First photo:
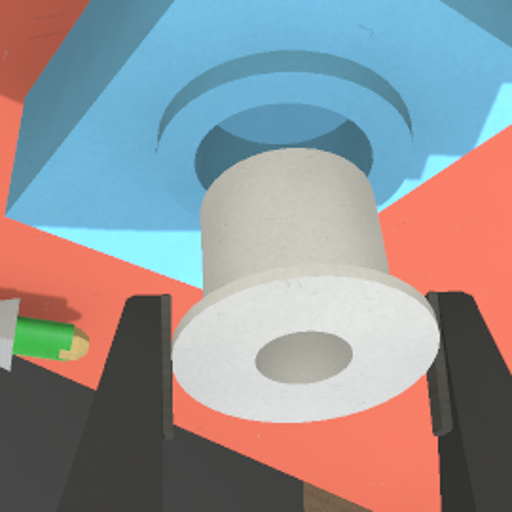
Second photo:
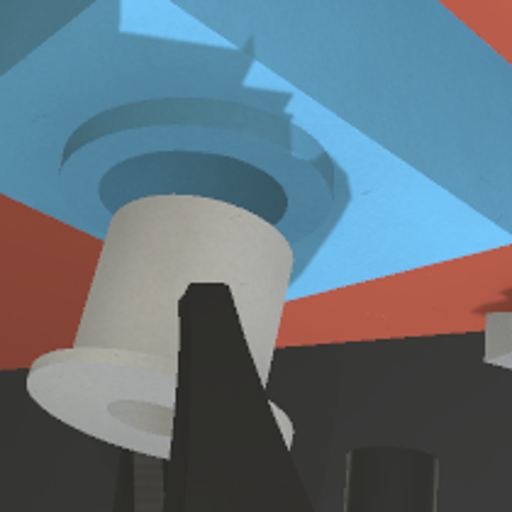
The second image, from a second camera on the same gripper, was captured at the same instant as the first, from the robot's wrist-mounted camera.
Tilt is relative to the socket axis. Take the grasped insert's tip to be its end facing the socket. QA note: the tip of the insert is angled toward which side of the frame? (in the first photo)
Left
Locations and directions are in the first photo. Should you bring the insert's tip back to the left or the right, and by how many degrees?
The right, 4°
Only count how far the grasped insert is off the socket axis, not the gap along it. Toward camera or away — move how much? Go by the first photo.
2.1 mm toward the camera.
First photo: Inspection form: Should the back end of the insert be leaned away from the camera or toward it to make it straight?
The back end should be leaned 7° away from the camera.
